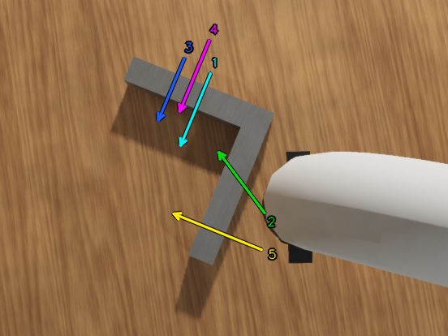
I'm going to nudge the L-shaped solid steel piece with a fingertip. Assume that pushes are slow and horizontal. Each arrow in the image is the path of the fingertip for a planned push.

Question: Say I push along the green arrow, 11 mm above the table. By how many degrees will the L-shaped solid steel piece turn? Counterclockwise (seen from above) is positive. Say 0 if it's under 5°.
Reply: 0
